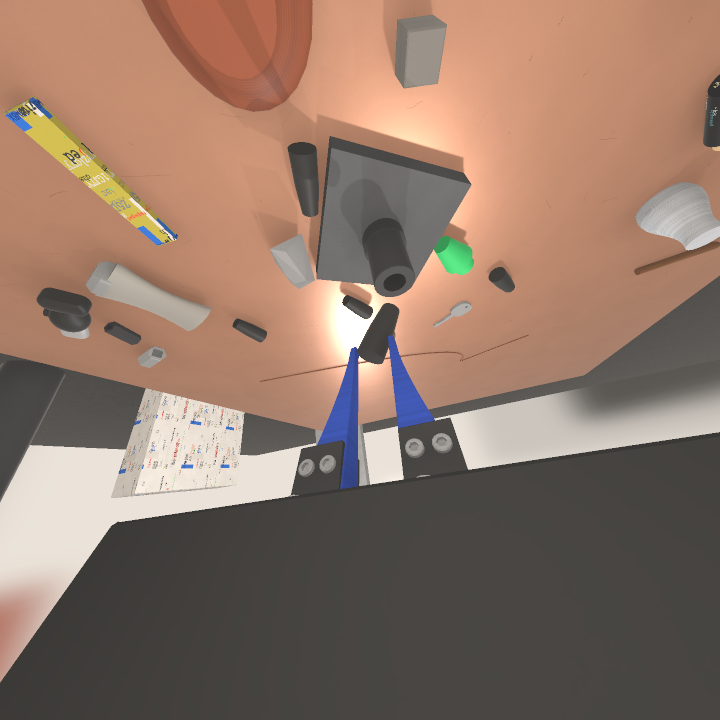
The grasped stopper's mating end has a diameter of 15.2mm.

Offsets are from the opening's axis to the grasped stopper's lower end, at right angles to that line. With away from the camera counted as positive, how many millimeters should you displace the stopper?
5.0 mm
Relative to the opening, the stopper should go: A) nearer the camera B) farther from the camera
B
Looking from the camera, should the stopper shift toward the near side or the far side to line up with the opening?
Far side
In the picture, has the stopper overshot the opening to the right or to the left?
It has overshot to the left.
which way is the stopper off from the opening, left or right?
left
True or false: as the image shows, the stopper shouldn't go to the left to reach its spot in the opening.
True
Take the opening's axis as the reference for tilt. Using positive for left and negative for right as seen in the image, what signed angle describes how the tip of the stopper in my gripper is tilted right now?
-30°
